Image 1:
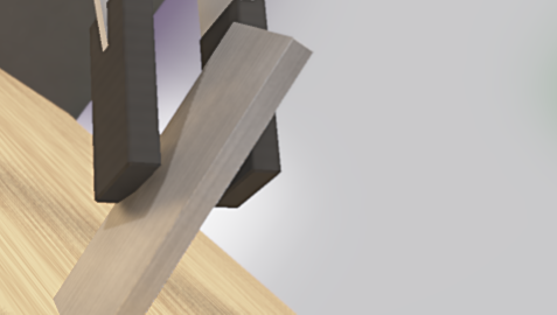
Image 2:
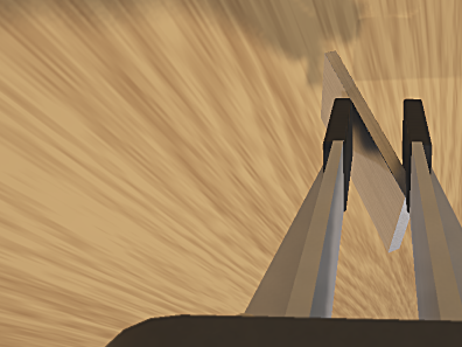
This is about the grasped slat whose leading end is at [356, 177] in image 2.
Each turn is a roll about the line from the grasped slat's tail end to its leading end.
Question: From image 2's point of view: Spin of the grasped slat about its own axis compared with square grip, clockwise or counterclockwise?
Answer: counterclockwise
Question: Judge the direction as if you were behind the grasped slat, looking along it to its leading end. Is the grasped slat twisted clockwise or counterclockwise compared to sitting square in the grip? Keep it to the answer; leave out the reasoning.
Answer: counterclockwise
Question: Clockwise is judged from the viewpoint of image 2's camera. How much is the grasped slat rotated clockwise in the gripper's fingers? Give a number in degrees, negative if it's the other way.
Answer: -27
